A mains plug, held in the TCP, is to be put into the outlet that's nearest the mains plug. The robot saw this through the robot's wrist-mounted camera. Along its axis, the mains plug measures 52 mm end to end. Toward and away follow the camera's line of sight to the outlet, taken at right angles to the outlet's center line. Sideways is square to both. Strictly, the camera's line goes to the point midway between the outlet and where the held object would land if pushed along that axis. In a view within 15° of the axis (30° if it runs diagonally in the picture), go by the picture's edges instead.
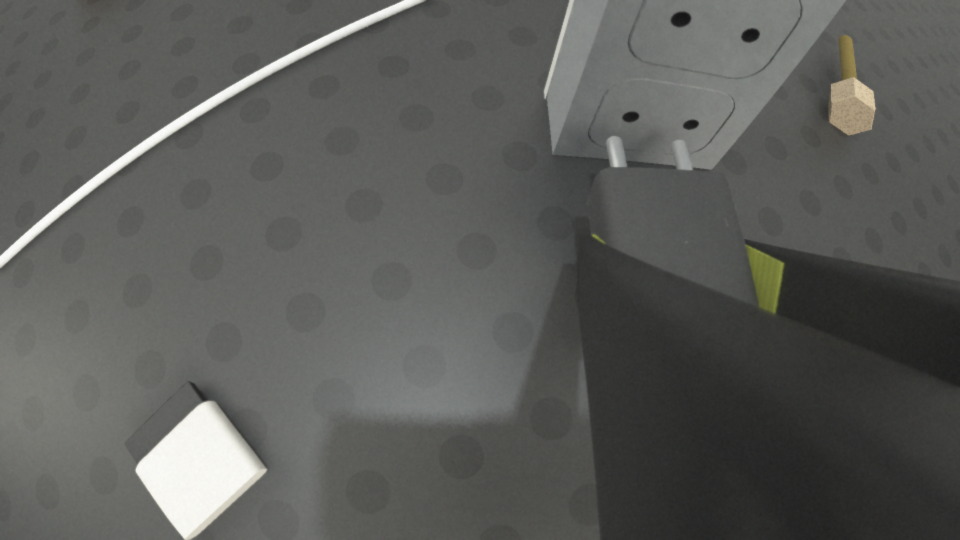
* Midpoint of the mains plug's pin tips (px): x=646, y=141
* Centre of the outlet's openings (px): x=661, y=120
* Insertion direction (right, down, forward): [0.00, -0.93, 0.36]
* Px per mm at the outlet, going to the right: 3.5
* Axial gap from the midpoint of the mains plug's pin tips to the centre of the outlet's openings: 6.3 mm
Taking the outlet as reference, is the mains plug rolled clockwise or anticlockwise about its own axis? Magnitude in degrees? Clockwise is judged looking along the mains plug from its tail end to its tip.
4.4° anticlockwise
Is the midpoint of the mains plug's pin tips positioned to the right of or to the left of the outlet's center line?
Left
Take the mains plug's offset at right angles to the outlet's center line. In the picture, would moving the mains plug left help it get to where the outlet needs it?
No
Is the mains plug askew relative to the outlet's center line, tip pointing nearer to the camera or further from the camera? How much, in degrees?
2.2° further
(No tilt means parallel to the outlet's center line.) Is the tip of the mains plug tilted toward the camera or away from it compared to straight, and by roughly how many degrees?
Away from the camera, 2.2°
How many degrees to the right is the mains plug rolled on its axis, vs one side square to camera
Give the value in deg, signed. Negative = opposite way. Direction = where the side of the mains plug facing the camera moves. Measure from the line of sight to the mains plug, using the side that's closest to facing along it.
24.5
